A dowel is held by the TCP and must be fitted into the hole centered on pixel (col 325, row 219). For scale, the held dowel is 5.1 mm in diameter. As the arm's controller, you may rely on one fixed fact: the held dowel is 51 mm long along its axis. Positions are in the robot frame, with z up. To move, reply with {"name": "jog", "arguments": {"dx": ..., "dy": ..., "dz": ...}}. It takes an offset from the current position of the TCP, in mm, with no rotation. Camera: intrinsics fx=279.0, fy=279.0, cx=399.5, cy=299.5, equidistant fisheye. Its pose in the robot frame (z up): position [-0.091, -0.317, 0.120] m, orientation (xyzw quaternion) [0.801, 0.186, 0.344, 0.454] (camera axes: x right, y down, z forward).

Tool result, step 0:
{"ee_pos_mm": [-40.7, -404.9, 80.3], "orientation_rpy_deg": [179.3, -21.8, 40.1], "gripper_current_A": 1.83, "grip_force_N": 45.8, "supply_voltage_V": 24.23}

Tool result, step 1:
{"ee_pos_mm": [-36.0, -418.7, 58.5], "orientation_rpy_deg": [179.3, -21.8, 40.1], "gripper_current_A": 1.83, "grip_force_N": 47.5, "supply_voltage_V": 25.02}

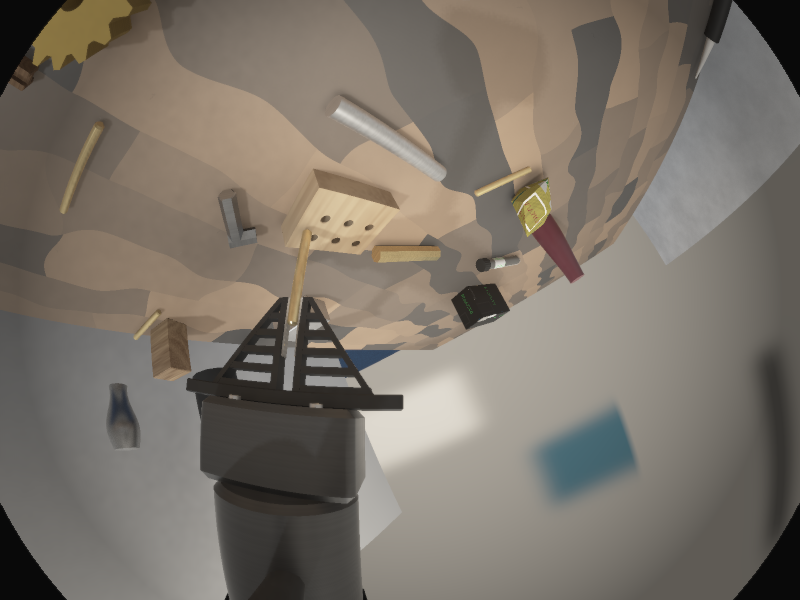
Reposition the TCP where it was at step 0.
{"name": "jog", "arguments": {"dx": -4.7, "dy": 13.8, "dz": 21.8}}
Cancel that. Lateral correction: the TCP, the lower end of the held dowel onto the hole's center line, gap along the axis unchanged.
{"name": "jog", "arguments": {"dx": 7.3, "dy": 8.2, "dz": 0.0}}
